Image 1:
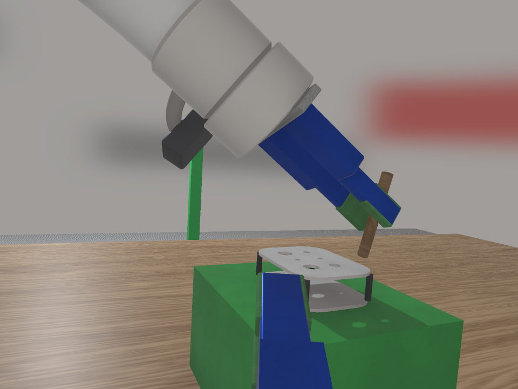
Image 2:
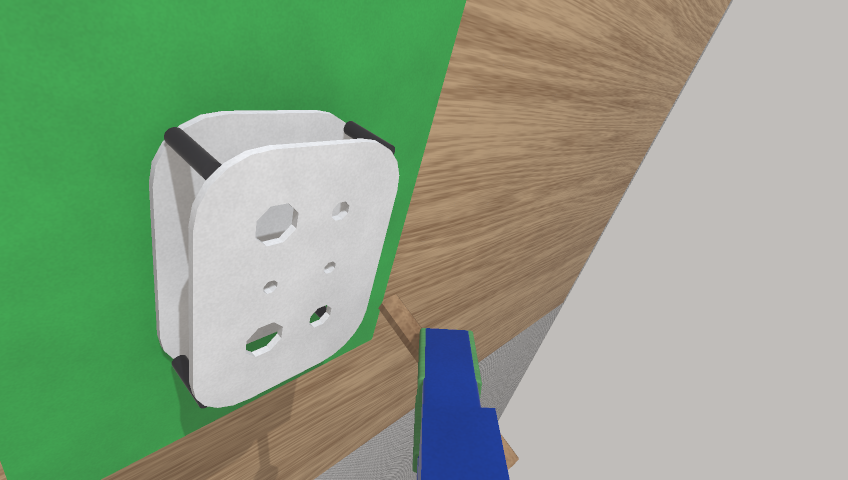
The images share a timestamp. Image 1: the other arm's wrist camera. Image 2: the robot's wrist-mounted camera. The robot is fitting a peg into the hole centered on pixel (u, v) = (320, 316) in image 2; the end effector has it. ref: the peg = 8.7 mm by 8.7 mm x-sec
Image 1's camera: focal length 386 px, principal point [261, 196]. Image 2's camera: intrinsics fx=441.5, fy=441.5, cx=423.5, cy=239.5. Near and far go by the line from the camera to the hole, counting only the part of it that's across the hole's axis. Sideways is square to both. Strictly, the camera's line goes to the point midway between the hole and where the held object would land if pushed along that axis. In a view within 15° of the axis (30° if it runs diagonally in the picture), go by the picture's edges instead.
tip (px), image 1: [362, 255]
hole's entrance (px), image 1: [334, 265]
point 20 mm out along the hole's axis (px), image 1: [336, 240]
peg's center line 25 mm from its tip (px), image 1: [371, 227]
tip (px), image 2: [388, 301]
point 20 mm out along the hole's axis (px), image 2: [356, 352]
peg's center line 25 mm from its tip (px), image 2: [426, 354]
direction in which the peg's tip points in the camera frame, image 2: [-0.60, -0.73, 0.33]
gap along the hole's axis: 6.7 mm
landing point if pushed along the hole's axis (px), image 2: [376, 292]
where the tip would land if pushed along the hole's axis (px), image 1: [362, 263]
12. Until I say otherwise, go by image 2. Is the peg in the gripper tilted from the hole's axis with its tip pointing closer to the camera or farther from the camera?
closer
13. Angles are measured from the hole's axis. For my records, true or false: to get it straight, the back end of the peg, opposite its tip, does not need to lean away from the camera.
True
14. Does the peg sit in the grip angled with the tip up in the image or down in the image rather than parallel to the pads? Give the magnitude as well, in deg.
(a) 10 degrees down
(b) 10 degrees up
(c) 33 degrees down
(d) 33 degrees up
d
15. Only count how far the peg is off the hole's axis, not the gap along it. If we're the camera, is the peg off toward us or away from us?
away from us
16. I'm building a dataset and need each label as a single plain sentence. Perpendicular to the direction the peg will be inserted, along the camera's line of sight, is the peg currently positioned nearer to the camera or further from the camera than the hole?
It is positioned further from the camera.
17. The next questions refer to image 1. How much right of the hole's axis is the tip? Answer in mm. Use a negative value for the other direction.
21.1
